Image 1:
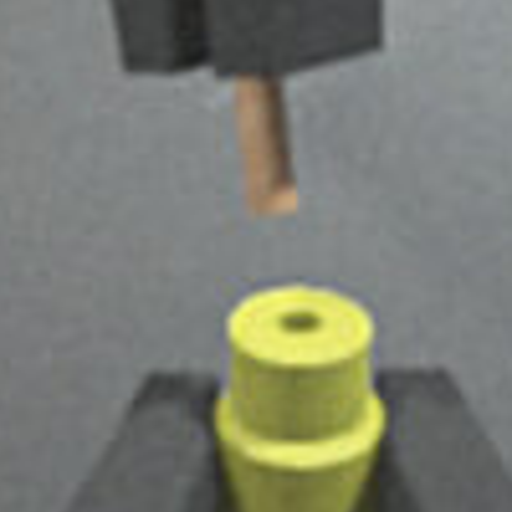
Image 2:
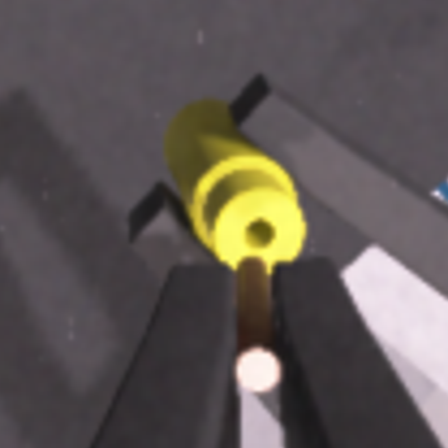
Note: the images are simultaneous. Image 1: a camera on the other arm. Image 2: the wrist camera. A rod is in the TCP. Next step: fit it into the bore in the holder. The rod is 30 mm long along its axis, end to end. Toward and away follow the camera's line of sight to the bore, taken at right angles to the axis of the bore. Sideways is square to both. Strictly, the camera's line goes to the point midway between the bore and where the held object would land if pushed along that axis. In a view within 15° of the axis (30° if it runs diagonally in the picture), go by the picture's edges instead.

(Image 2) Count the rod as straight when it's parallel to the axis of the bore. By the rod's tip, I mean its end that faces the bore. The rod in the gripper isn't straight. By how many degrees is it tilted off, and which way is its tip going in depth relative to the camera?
8°, tip away from the camera
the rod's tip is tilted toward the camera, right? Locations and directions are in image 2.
no
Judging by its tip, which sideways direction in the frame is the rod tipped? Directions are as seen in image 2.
Right
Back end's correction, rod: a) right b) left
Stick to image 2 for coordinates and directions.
a
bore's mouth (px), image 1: (299, 322)
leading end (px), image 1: (272, 208)
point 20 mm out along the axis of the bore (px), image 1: (300, 141)
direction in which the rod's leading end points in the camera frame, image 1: [0.11, 0.99, 0.07]
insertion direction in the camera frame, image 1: [0.00, 0.97, 0.25]
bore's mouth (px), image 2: (259, 234)
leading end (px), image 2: (252, 270)
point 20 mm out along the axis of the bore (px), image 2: (293, 294)
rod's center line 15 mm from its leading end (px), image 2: (254, 316)
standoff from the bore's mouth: 0.0115 m
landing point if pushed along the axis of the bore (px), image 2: (235, 237)
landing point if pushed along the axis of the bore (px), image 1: (272, 309)
